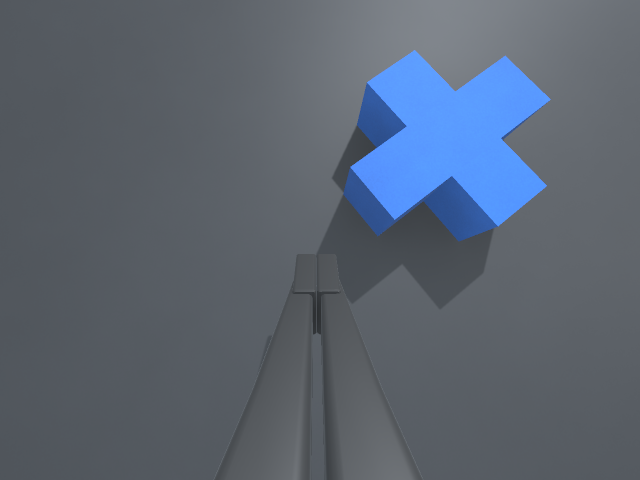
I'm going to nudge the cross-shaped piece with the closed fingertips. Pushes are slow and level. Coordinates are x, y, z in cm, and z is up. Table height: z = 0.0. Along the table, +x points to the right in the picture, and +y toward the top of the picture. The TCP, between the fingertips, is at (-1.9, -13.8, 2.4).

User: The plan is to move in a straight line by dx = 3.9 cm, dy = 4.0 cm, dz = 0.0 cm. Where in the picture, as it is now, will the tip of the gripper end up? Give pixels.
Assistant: (411, 178)

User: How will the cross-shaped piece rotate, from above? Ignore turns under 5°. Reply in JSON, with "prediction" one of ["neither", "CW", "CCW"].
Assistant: {"prediction": "neither"}

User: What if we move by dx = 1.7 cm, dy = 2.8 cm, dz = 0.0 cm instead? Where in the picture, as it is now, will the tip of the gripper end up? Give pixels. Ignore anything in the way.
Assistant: (358, 203)
